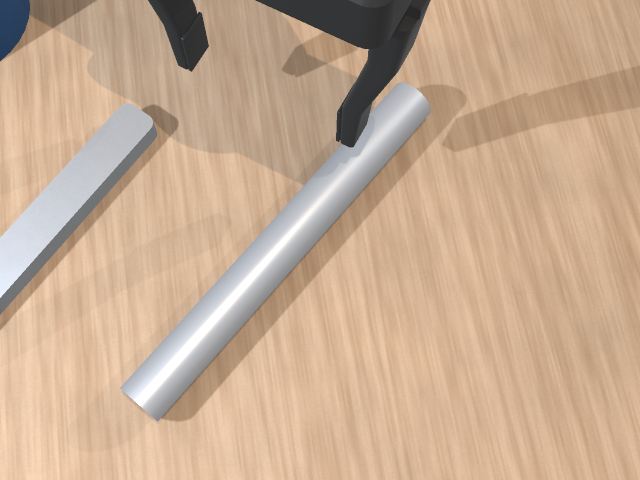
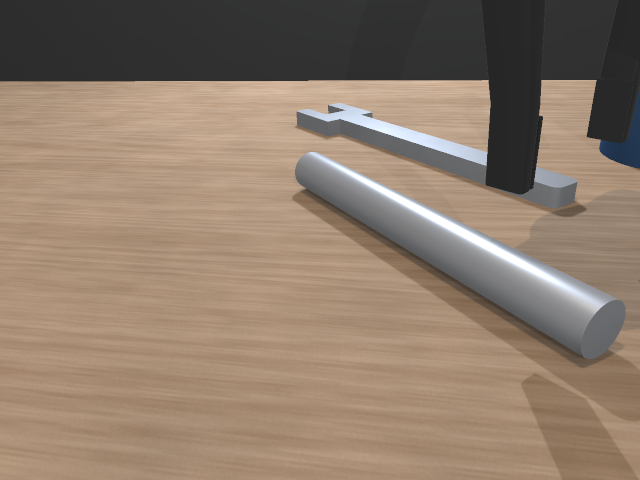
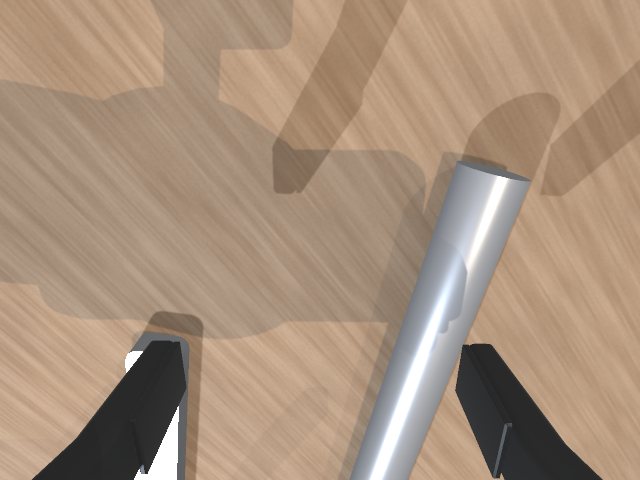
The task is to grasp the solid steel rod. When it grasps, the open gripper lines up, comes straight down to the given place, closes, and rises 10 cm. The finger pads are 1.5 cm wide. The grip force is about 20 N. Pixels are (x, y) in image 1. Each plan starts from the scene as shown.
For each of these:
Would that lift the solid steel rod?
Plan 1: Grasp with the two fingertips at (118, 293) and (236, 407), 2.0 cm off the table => No.
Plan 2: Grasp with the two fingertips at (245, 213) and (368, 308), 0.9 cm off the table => Yes.
